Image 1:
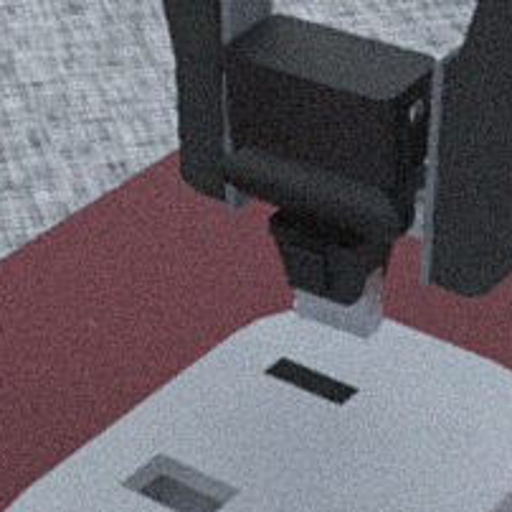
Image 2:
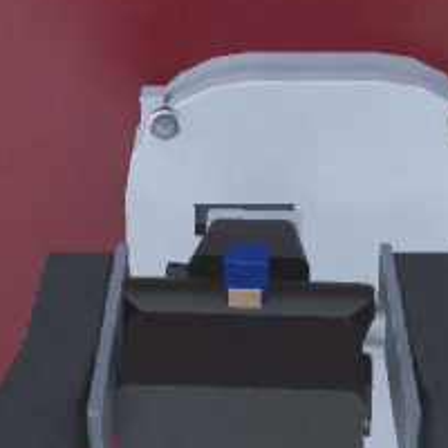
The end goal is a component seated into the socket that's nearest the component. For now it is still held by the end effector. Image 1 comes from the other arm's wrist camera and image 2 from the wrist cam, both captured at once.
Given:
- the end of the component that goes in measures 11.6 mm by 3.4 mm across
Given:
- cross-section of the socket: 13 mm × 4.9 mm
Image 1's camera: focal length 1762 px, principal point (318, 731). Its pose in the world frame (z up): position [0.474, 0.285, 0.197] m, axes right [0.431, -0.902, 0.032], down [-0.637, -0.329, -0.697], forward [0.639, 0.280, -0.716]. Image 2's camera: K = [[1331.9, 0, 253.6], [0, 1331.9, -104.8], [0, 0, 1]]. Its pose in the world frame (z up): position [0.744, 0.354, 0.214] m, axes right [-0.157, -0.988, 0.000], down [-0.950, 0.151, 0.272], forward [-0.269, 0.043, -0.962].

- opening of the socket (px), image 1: (311, 381)
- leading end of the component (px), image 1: (339, 321)
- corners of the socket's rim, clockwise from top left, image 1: (261, 372), (282, 356), (360, 389), (340, 406)
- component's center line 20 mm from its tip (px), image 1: (333, 186)
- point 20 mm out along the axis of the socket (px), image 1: (315, 249)
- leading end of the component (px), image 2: (255, 221)
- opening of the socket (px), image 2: (244, 220)
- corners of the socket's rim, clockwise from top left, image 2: (194, 203), (294, 203), (294, 236), (194, 236)
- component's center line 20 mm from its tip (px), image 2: (247, 324)
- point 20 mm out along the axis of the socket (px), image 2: (243, 307)
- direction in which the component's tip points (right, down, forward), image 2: [0.05, -0.34, 0.94]
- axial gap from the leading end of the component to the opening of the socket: 7.8 mm
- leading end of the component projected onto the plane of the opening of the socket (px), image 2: (255, 191)
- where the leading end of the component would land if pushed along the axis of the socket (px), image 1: (337, 370)
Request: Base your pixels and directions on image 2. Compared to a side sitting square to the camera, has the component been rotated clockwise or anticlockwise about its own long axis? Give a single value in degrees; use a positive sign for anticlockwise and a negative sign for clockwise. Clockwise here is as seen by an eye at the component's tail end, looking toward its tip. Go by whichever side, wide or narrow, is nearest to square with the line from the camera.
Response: +4
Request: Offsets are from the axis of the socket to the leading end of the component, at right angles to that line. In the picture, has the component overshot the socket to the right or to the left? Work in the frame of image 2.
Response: It has overshot to the right.
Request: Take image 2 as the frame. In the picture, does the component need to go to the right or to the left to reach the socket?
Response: It needs to go to the left.
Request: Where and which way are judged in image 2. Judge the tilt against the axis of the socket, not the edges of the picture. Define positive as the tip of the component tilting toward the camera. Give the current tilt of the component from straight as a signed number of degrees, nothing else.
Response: 4
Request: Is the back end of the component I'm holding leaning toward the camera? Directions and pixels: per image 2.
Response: No.
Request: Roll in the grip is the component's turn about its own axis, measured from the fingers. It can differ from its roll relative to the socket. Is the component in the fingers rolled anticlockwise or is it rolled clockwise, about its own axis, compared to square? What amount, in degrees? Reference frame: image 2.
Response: 0°
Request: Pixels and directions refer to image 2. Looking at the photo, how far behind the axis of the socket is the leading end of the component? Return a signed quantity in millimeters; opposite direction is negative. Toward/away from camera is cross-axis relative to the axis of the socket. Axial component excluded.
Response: -4.2
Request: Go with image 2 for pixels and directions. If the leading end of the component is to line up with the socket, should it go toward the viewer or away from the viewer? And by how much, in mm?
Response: 4.2 mm away
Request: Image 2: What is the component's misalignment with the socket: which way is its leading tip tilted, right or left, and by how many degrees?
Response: Right, 3 degrees
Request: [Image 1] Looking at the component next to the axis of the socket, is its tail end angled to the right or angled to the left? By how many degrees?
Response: 4° left
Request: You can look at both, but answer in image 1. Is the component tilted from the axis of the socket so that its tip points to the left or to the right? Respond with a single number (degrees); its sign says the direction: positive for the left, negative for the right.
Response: -4
